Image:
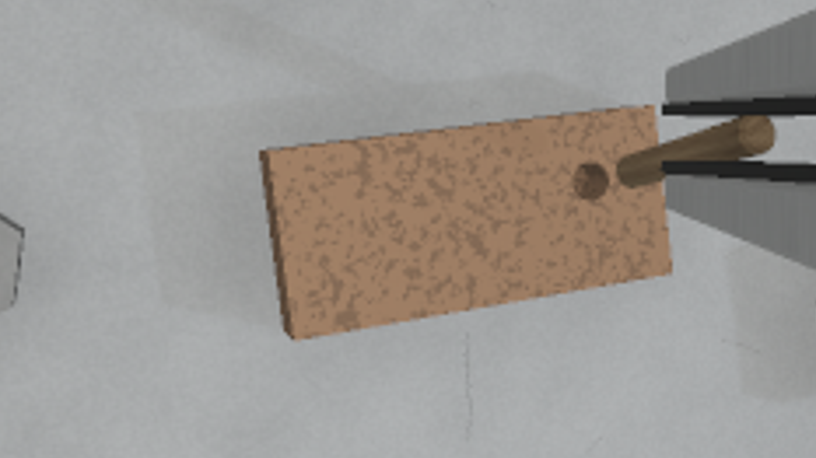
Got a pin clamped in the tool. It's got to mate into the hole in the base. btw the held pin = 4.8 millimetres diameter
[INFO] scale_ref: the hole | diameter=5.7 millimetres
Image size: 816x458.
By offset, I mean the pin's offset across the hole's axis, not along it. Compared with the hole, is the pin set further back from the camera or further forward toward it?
Further back
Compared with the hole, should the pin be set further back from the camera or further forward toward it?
Further forward
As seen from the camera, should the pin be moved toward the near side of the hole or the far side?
near
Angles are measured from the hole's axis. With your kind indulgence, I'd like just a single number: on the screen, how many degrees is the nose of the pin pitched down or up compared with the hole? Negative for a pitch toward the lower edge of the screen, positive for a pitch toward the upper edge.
-8°
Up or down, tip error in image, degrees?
Down 8°
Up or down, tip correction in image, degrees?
Up 8°
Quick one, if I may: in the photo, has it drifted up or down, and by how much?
Up, 1.8 mm
